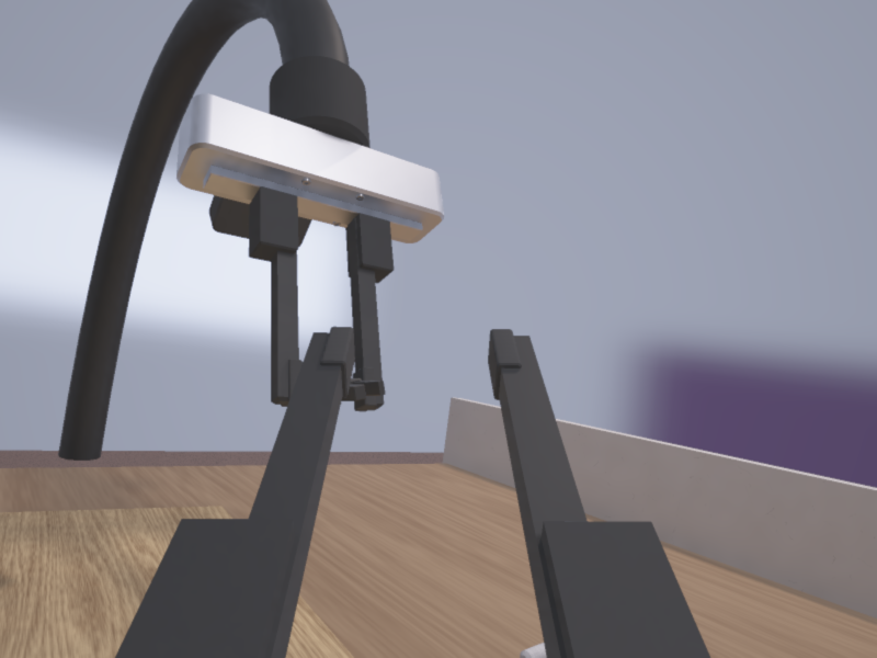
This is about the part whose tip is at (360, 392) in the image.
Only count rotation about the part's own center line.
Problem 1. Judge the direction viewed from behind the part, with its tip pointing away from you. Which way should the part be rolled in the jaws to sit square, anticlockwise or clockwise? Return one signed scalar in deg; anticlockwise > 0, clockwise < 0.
15
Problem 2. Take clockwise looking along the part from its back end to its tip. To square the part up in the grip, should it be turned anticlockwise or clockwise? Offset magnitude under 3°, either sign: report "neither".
Anticlockwise
